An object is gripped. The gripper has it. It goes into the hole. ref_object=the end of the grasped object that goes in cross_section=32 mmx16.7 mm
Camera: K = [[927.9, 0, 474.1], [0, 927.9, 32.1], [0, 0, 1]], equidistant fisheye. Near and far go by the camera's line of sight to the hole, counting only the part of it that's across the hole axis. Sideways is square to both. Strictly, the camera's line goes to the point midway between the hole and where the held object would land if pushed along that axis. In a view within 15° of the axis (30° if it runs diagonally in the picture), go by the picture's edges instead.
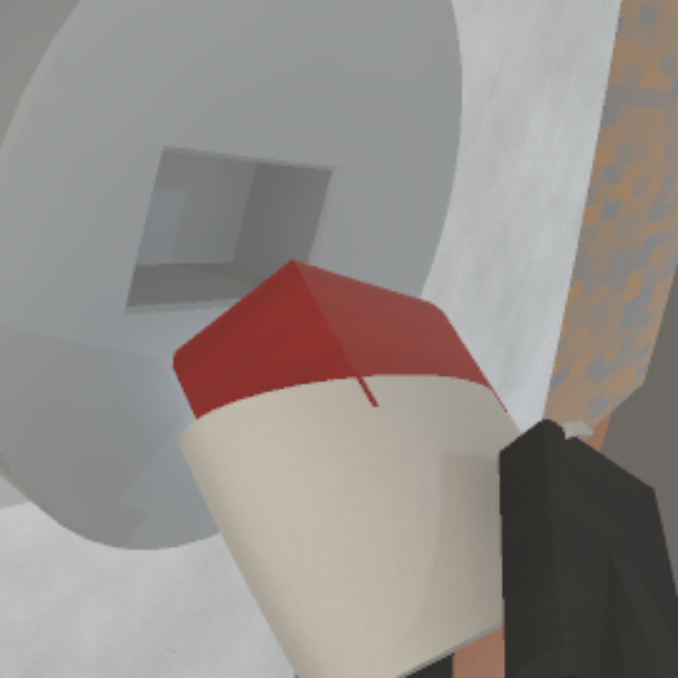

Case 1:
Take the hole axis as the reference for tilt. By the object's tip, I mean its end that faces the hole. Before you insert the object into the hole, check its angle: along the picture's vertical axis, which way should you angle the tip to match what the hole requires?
Down
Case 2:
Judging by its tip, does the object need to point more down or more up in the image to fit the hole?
down
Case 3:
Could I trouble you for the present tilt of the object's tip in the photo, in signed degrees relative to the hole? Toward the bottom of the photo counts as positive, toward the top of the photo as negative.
-34.7°
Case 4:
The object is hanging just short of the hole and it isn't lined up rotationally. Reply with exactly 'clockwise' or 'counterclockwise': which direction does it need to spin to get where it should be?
counterclockwise
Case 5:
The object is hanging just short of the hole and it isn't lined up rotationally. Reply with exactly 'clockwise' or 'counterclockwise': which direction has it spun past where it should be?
clockwise
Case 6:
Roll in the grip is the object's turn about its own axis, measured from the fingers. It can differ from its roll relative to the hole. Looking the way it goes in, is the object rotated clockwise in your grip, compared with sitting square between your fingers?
Yes
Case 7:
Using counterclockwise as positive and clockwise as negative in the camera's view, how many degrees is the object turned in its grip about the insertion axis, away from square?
-11.0°
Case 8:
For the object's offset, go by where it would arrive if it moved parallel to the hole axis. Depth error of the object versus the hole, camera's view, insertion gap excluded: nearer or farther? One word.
nearer
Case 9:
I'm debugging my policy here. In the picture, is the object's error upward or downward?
Downward
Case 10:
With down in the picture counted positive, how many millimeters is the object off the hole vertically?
6 mm
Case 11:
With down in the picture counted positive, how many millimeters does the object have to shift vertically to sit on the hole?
-6 mm
